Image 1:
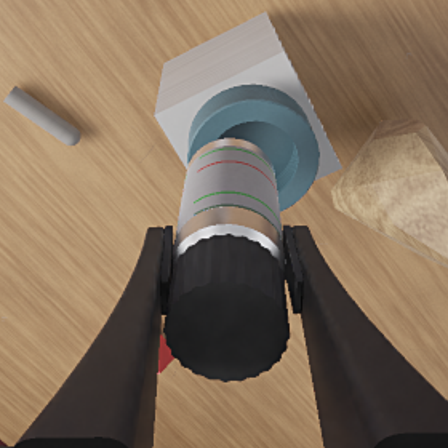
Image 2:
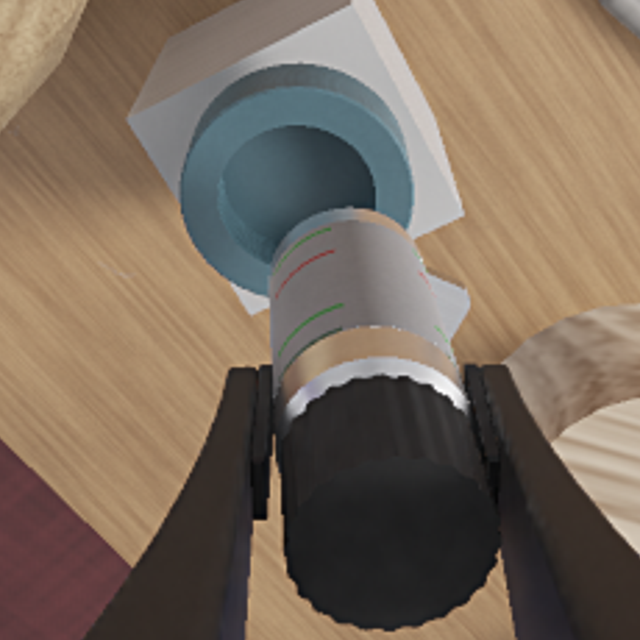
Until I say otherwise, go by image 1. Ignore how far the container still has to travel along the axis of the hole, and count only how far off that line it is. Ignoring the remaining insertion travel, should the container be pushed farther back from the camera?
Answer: Yes.
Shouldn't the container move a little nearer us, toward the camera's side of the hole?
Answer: No
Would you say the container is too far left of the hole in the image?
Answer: Yes
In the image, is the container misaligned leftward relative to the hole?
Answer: Yes
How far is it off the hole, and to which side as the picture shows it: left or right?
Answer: 6.0 mm to the left
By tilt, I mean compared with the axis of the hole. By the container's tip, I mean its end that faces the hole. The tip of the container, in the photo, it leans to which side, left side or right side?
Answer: right
